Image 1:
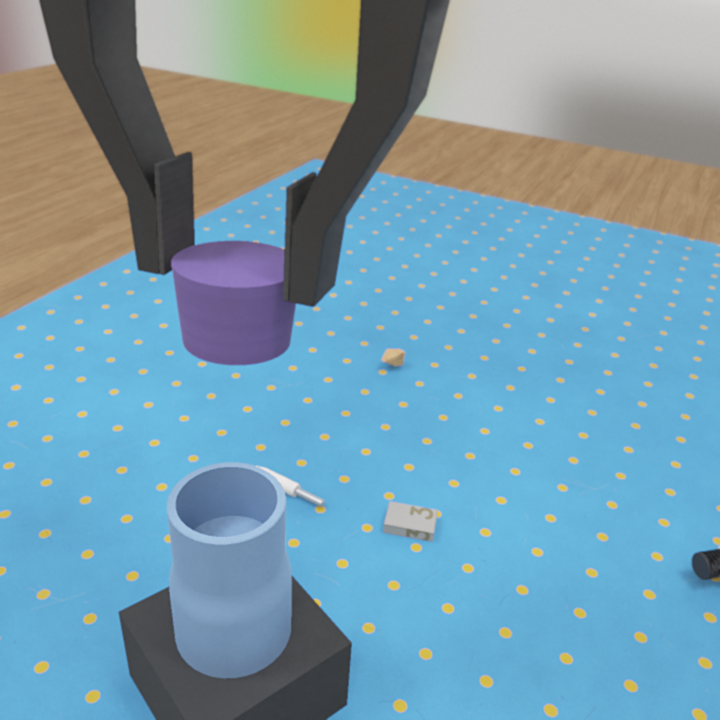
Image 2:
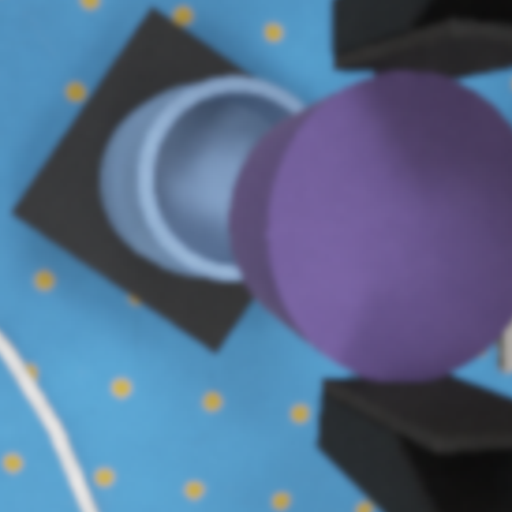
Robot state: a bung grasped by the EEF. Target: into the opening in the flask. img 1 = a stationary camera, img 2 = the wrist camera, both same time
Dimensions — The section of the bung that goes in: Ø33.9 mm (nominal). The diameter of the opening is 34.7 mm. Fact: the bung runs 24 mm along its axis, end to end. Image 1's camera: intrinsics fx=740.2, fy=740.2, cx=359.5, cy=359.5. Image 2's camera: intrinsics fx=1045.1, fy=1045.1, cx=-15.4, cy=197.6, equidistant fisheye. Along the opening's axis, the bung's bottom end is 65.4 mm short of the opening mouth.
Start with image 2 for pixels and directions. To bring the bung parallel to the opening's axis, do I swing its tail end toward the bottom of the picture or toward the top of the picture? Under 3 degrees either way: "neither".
neither
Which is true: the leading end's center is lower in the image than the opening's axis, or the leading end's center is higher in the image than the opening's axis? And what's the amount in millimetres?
Lower, 6.1 mm
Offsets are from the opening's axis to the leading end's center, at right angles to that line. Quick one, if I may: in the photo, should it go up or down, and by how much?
Up, 6.1 mm
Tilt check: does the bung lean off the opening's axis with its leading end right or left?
Left
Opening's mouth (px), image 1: x=227, y=499
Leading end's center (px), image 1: x=237, y=339
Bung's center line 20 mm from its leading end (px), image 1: x=237, y=276
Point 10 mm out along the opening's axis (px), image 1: x=225, y=477
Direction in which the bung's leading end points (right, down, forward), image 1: [-0.08, 0.88, 0.47]
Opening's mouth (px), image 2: x=238, y=178
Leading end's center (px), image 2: x=337, y=220
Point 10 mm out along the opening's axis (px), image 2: x=249, y=178
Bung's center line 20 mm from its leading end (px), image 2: x=398, y=226
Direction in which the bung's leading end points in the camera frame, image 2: [-0.04, -0.01, 1.00]
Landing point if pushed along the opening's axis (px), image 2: x=240, y=209
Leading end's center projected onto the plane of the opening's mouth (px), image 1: x=243, y=503
